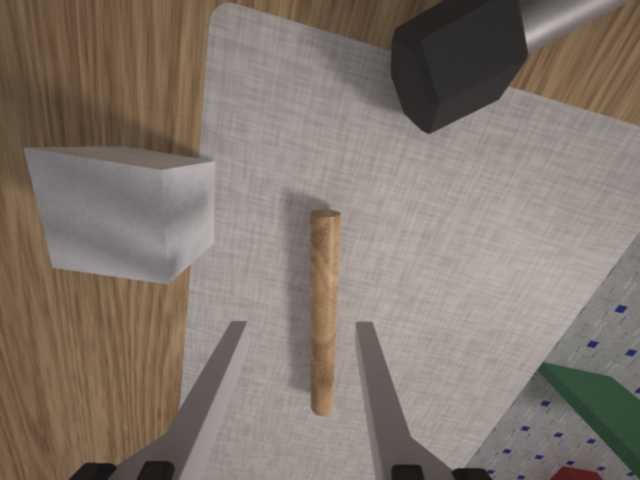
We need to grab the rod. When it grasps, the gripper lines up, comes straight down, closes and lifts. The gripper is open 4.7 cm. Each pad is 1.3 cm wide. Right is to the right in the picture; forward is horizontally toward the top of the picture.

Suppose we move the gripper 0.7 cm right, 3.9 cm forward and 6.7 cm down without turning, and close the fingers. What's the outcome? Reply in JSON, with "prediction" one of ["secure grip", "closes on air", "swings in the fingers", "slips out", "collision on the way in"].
{"prediction": "secure grip"}

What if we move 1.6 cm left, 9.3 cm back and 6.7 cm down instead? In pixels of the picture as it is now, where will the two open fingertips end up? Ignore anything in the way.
[264, 366] and [321, 367]

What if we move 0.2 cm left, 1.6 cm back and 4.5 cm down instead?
[268, 303] and [342, 303]

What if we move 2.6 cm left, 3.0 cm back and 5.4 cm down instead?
[237, 312] and [305, 313]
